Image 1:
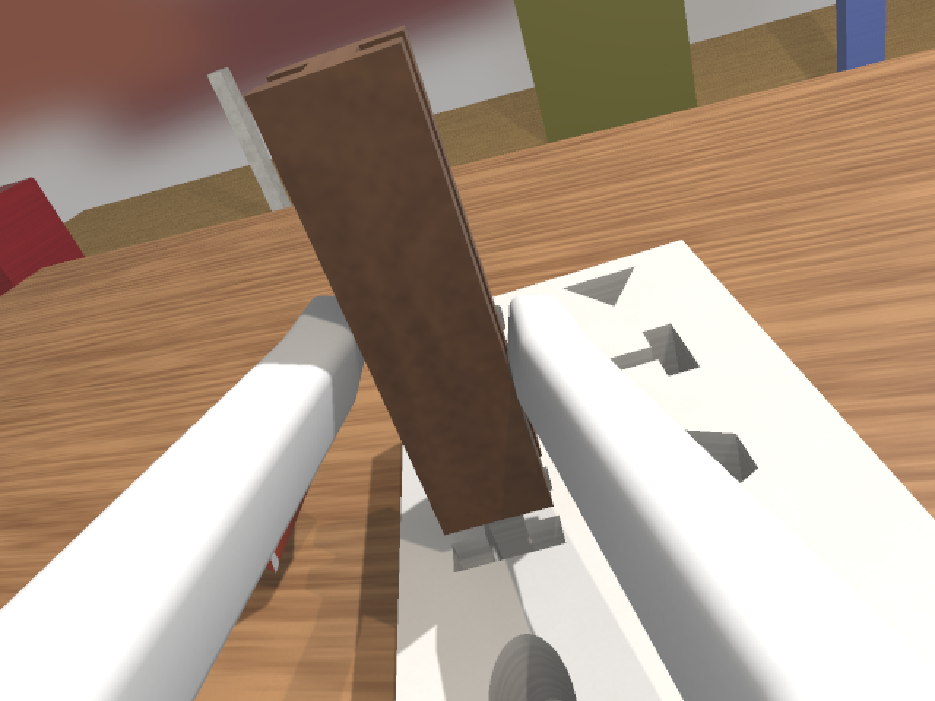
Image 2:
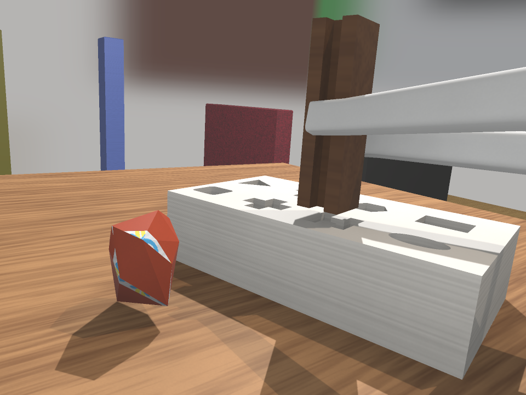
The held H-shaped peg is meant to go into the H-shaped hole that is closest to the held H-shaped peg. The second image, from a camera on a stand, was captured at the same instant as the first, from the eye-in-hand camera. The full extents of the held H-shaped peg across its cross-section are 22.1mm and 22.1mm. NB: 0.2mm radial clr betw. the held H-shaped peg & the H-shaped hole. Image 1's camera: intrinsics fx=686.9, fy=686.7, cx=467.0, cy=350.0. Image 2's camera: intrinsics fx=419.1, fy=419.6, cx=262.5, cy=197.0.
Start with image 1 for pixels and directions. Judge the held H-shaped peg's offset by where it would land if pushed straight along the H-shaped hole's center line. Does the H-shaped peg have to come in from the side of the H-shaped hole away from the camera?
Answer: Yes
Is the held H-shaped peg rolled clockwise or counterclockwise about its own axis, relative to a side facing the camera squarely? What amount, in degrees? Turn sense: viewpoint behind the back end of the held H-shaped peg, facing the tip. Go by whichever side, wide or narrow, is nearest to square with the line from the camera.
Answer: clockwise, 9°
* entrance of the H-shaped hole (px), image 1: (503, 516)
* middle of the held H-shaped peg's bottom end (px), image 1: (493, 482)
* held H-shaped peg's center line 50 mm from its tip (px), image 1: (413, 272)
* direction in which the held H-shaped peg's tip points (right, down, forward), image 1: [0.29, 0.81, 0.50]
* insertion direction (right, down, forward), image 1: [0.29, 0.81, 0.50]
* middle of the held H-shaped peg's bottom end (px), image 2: (327, 206)
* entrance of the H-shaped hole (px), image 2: (333, 220)
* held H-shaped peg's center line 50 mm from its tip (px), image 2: (338, 102)
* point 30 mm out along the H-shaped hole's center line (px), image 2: (339, 159)
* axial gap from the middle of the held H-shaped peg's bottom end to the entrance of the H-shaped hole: 6.1 mm
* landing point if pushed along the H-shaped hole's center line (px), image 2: (326, 218)
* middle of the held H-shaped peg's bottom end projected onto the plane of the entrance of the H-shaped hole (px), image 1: (501, 503)
